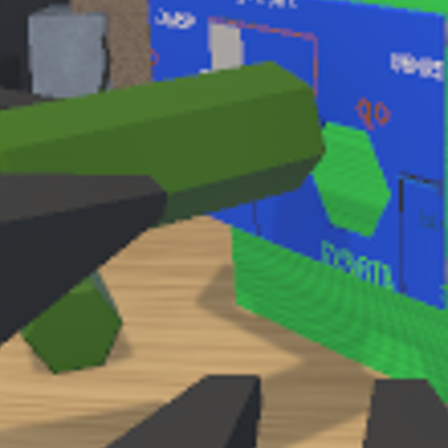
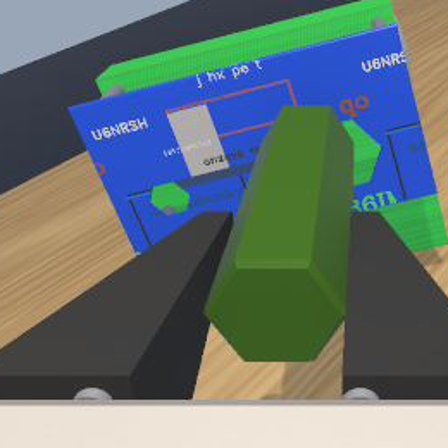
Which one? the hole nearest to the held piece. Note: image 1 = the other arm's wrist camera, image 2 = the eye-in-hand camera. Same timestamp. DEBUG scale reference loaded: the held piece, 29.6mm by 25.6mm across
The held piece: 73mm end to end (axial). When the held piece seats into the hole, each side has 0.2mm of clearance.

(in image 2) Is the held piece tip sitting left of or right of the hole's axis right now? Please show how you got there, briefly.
Tip at (308, 140), hole at (340, 157)
Gap along the axis ≈ 10.3 mm
Pushed straight in, it lands at (309, 126)
Its miss has a component of 31.3 px left
Scale that way ≈ 2.92 px/mm
Offset = 31.3 / 2.92 = 10.7 mm
Final answer: left

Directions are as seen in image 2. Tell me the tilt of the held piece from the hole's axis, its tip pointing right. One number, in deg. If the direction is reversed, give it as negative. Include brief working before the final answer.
Tip at (308, 140)
50 mm back along its center line: (289, 241)
If it were straight, that would be at (299, 239)
The difference has a component of 9.7 px left
At about 4.24 px/mm, that's 9.7 / 4.24 = 2.3 mm
Its rear end leans asin(2.3 / 50) = 3° that way, so its tip points right
Final answer: 3

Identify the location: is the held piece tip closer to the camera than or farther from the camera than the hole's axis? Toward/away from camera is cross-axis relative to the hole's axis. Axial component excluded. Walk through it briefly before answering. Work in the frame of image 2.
Image 2: tip at (308, 140), hole at (340, 157)
Image 1: tip at (289, 124), hole at (345, 180)
Let g be the gap along the axis, d the offset away from image 2's camera, and s the offset to the right in image 2
s ≈ -10.7 mm
In image 2 it looks -5.7 mm out along the axis: 0.49 g + 0.87 d + 0.05 s = -5.7
In image 1 it looks 8.3 mm out along the axis: 0.77 g + 0.41 d - 0.48 s = 8.3
Solving: g = 10.4 mm, d = -11.8 mm
Final answer: closer

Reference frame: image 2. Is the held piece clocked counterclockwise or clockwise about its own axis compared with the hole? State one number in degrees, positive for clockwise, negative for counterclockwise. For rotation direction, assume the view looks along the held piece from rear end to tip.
14
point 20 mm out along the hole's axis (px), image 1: (277, 201)
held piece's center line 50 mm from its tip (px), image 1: (91, 169)
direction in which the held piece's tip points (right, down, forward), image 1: [0.71, -0.16, 0.69]
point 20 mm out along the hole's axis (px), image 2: (340, 189)
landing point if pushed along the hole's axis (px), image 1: (323, 115)

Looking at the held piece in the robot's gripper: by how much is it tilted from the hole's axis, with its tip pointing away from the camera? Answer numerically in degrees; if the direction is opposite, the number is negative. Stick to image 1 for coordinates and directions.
-3

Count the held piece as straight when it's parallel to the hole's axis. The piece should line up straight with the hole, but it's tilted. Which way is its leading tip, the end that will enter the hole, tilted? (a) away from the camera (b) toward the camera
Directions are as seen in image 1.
b
